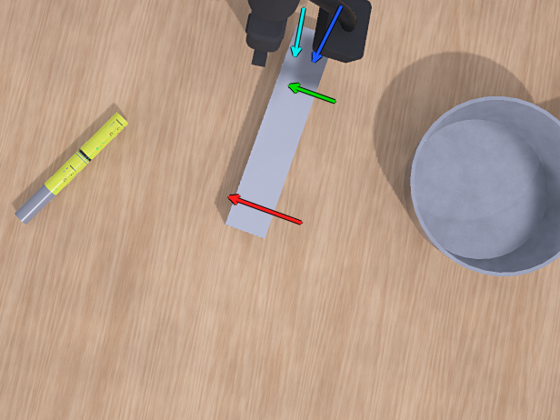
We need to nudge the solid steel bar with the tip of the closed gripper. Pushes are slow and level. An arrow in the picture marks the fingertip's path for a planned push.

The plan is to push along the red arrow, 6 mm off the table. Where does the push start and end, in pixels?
From (300, 222) to (230, 197)

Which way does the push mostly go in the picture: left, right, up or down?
left

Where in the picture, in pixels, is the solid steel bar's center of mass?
(279, 131)

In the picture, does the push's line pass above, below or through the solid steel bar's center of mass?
Below it

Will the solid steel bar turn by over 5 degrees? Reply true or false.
true
